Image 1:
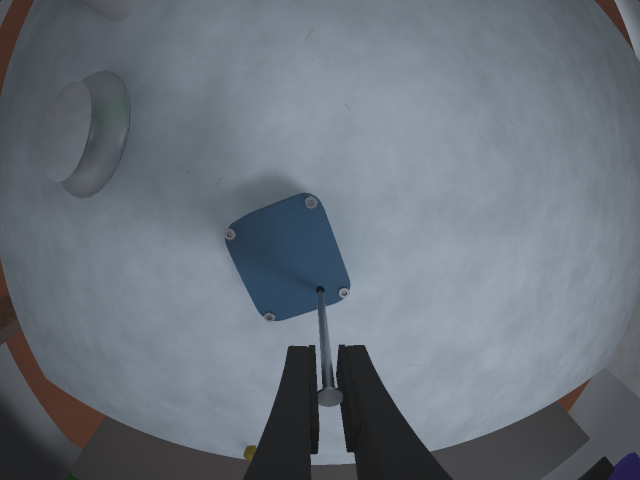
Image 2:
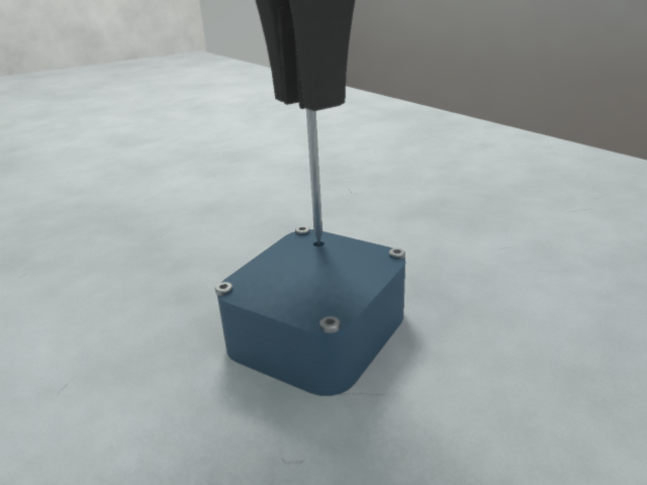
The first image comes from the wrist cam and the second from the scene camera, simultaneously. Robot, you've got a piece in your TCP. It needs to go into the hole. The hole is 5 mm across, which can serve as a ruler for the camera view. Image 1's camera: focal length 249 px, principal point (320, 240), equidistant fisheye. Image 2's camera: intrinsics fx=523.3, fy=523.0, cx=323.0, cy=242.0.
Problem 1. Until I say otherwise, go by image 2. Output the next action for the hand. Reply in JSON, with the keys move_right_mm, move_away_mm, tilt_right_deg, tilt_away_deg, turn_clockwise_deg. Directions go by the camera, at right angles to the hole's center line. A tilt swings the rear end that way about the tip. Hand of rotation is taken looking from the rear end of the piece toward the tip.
{"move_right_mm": -0.1, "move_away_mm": -0.2, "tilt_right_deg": 0, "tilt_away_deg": 1, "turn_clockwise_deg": 0}
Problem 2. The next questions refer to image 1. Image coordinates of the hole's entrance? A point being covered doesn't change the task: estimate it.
(320, 290)
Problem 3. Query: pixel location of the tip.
(320, 290)
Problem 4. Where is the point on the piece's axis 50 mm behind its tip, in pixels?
(324, 343)
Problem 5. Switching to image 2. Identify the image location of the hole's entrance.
(318, 244)
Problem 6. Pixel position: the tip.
(319, 243)
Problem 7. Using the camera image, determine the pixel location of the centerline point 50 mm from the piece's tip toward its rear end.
(312, 130)
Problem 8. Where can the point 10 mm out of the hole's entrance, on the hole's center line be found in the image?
(317, 223)
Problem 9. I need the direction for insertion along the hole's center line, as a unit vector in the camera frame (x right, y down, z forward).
[0.04, 0.88, 0.47]
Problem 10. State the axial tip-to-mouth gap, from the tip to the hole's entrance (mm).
0 mm
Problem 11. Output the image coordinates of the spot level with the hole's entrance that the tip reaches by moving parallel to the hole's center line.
(319, 243)
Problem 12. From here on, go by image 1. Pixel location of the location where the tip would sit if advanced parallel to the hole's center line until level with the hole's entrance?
(320, 290)
